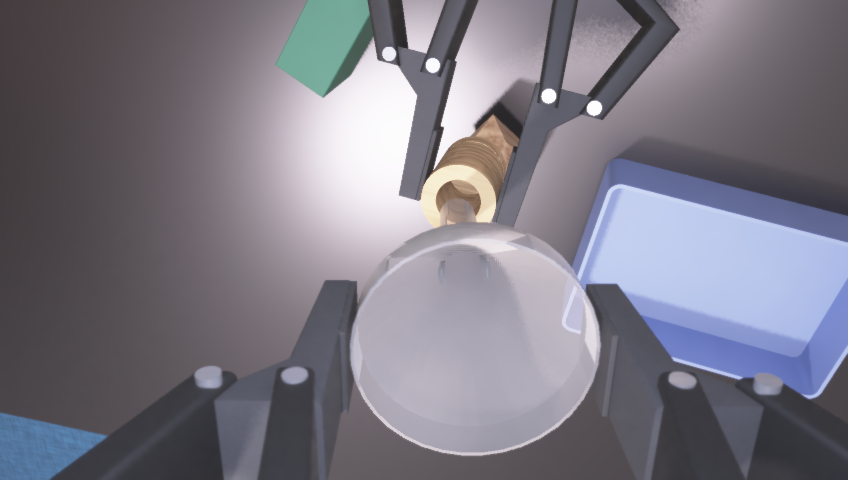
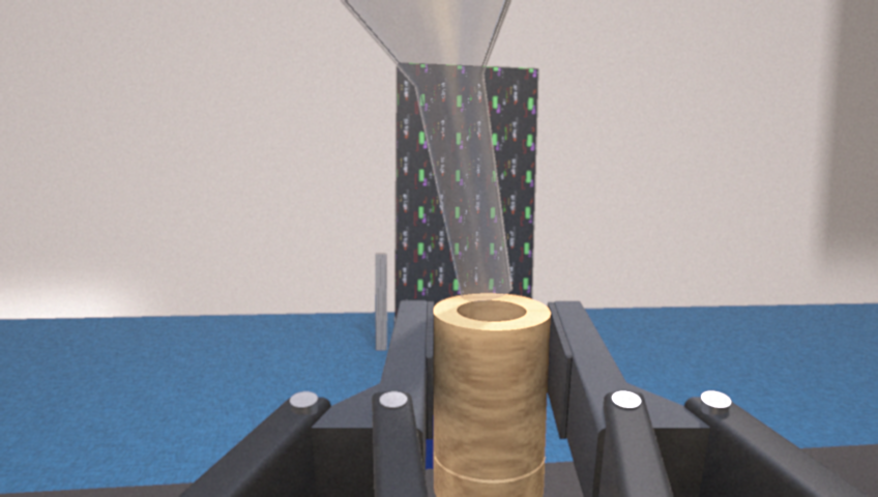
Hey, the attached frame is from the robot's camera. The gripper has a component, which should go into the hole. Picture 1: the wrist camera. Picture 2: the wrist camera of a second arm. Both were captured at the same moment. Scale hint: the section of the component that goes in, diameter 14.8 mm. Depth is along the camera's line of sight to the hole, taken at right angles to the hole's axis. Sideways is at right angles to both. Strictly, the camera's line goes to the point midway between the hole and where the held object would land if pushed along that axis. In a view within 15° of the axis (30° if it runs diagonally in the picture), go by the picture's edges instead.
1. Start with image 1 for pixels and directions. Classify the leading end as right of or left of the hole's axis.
Right

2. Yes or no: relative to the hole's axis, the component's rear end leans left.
No

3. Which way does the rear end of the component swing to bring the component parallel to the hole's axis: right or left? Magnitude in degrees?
Left, 10 degrees

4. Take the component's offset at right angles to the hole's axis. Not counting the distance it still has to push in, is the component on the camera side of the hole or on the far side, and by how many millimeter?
On the far side, 3.4 mm.

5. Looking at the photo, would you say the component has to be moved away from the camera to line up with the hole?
No
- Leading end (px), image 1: [457, 214]
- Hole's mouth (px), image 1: [458, 201]
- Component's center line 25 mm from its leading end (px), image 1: [460, 241]
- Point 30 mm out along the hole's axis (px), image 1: [444, 231]
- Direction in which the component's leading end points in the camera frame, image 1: [0.00, -0.37, 0.93]
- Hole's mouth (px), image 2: [491, 310]
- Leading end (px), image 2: [486, 292]
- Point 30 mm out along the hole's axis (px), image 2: [493, 178]
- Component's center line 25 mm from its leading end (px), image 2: [467, 186]
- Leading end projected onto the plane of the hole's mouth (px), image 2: [486, 305]
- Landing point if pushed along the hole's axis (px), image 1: [458, 211]

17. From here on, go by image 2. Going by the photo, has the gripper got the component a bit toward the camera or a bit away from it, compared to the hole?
A bit away from the camera, 3.5 mm.

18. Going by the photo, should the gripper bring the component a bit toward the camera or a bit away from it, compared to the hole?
A bit toward the camera, 3.5 mm.
